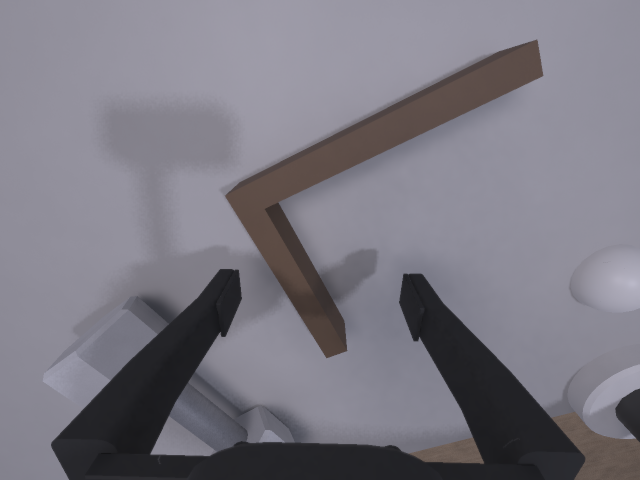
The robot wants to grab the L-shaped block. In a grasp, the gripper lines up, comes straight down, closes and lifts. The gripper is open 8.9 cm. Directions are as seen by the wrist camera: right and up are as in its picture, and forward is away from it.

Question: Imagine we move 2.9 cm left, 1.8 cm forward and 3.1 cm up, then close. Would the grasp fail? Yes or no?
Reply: No

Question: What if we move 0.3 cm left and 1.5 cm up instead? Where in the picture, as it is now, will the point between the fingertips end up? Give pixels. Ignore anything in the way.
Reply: [315, 259]

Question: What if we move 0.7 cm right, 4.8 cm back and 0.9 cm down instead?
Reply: [338, 328]

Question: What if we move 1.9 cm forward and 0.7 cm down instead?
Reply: [320, 292]
